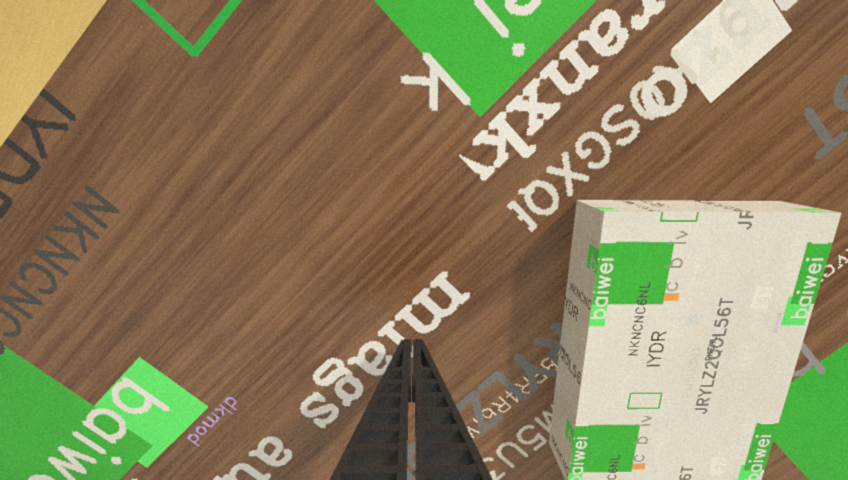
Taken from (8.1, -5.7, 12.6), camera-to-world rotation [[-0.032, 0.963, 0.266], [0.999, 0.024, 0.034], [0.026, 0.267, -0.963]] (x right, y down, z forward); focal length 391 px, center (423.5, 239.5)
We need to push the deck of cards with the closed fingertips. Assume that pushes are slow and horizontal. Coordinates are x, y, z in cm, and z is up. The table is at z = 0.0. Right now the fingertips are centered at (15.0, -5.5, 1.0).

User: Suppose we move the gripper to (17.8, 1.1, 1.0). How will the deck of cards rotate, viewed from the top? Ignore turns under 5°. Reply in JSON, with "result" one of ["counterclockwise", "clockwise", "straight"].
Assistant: {"result": "counterclockwise"}

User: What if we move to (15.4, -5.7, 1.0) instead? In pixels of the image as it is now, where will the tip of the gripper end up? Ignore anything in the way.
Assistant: (405, 357)

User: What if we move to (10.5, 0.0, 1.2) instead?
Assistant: (597, 220)
